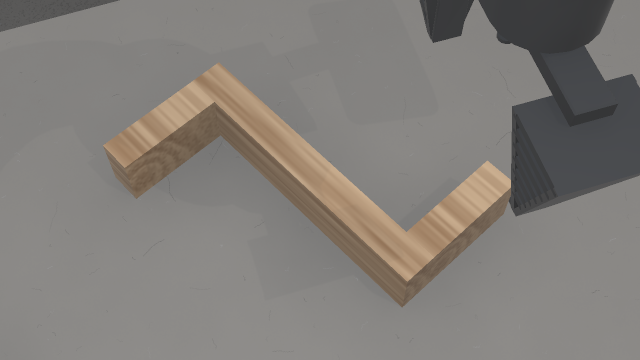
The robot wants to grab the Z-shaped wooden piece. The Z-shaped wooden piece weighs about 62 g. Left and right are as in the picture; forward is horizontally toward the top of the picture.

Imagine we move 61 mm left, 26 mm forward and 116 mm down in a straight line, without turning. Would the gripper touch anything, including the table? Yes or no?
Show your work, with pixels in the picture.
Path of the gripper's tip: (483, 114) to (306, 209)
Height above the table: 110 mm to -5 mm
After 96 mm, a finger hits the Z-shaped wooden piece at (379, 256).
Answer: Yes
